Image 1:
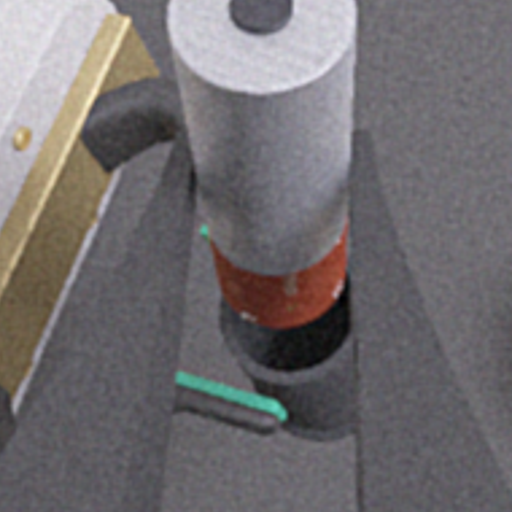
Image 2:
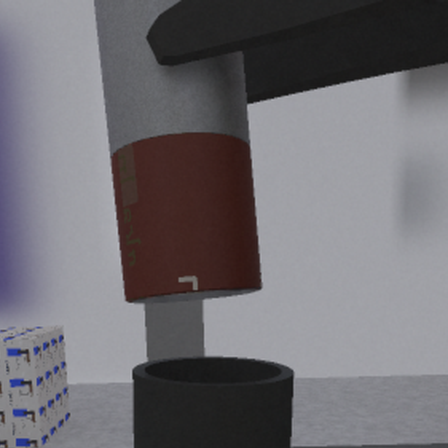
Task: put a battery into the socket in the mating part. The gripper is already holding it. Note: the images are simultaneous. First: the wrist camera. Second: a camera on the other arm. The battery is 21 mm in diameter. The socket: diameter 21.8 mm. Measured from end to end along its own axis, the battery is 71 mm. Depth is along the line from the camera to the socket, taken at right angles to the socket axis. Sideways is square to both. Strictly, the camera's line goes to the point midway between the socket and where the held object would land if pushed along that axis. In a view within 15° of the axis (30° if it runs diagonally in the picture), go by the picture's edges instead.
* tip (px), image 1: (280, 265)
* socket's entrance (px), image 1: (292, 306)
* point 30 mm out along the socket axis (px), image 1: (259, 243)
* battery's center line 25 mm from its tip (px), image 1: (275, 194)
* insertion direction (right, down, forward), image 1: [0.14, 0.54, 0.83]
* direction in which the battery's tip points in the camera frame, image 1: [0.00, 0.60, 0.80]
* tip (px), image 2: (194, 297)
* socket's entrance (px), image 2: (213, 369)
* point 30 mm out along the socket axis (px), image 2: (215, 171)
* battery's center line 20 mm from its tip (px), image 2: (181, 163)
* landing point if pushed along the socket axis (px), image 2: (193, 370)
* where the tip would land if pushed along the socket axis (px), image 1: (292, 287)
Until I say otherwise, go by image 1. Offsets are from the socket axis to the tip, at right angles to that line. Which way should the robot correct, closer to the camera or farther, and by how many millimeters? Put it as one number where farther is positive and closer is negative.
-3.0 mm
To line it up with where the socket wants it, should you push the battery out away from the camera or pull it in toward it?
Pull in
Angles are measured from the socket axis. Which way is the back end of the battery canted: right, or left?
It's canted right.
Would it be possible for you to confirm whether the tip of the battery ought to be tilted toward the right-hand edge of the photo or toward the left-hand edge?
It ought to be tilted toward the right-hand edge.
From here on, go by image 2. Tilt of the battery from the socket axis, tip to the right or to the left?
right
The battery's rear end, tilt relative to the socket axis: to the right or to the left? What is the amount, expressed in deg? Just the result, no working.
left, 6°
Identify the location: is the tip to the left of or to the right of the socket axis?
left
